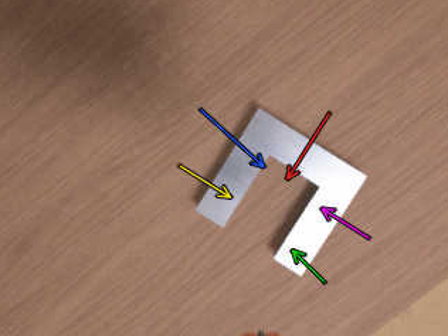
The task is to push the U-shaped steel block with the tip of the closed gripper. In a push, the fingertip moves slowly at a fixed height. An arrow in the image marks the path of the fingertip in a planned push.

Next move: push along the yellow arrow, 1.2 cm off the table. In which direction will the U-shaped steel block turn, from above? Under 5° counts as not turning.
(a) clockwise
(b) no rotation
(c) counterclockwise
c
